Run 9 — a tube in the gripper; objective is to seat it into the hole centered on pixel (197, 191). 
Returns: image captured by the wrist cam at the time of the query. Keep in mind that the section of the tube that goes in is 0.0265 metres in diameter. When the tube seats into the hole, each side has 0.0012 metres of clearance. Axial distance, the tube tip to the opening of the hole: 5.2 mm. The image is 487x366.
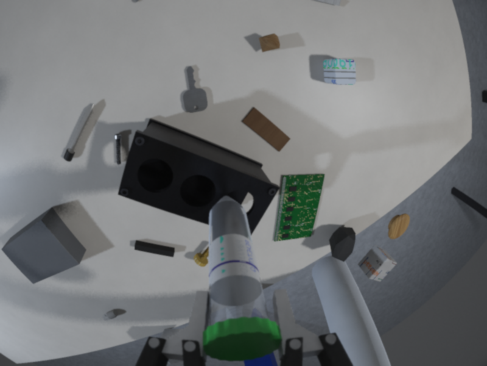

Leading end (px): (226,199)
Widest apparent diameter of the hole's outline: 36 px
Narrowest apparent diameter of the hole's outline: 32 px
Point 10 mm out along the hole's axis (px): (198,197)
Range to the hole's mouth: 18.6 cm
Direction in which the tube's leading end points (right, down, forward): [-0.11, -0.47, 0.88]
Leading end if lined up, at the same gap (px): (198,194)
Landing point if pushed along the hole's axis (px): (225,196)
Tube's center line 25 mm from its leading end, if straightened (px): (230,216)
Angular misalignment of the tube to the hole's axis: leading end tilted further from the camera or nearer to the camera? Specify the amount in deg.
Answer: 1° nearer
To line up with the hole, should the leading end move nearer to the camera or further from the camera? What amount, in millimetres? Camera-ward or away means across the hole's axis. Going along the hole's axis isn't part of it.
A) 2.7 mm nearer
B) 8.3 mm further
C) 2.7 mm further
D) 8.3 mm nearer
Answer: D
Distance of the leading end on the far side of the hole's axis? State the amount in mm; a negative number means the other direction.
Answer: 8.3
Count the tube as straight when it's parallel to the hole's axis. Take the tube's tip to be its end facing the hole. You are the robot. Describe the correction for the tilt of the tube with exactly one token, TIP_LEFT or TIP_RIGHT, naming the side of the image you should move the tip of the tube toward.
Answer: TIP_LEFT
